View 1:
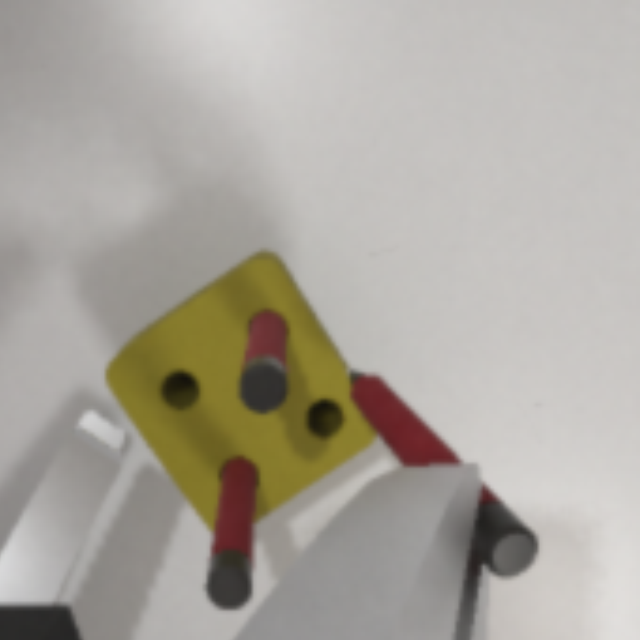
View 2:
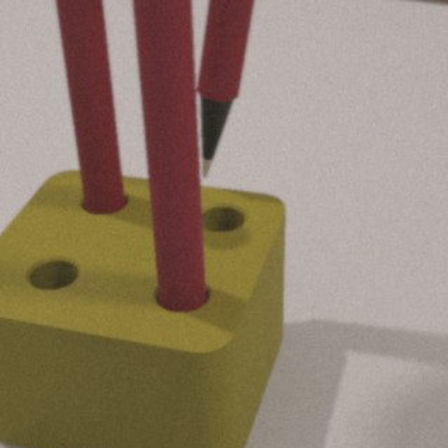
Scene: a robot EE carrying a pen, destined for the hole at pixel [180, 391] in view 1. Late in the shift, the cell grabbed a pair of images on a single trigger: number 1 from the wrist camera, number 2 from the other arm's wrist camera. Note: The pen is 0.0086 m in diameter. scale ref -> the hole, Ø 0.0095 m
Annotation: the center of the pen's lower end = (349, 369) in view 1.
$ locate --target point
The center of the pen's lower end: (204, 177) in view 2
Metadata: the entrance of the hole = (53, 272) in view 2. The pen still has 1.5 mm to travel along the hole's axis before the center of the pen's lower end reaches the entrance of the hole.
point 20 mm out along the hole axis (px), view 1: (171, 409)
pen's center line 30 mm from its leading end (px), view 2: (225, 43)
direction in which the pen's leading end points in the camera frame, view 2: [-0.12, 0.81, 0.58]
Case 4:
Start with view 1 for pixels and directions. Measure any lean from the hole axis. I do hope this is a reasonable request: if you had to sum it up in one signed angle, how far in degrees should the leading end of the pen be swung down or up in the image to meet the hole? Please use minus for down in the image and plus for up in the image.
-5°
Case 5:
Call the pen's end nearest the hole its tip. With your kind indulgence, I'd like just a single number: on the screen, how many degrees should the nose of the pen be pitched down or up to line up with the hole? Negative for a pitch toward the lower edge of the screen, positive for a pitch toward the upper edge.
-5°
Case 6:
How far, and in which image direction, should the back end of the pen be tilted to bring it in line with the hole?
8° to the left
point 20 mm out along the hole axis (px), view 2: (37, 183)
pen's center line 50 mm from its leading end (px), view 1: (406, 435)
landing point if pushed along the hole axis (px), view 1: (348, 368)
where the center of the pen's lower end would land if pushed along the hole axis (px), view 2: (205, 183)
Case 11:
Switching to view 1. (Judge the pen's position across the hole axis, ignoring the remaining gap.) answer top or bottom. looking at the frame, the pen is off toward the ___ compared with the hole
top
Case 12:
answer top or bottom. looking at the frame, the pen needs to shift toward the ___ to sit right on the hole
bottom
